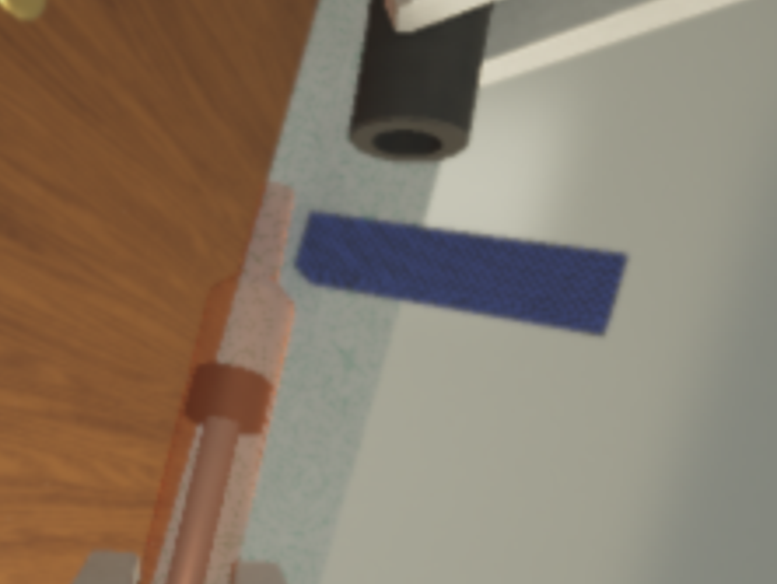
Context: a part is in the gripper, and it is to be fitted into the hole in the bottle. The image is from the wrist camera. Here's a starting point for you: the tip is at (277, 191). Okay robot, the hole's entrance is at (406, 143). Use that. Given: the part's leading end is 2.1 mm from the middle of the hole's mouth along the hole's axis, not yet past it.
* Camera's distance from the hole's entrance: 9.9 cm
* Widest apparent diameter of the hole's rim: 72 px
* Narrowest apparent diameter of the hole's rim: 26 px
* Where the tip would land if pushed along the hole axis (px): (280, 175)
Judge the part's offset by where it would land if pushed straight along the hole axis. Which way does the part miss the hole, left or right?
left
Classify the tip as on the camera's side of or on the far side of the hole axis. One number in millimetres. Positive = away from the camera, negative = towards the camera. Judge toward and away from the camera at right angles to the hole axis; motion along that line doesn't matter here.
15
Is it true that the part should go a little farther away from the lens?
No
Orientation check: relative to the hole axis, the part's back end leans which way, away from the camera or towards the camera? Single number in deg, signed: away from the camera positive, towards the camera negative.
-14
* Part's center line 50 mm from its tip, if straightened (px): (217, 560)
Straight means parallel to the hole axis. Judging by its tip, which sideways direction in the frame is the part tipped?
Right
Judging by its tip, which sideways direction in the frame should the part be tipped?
Left
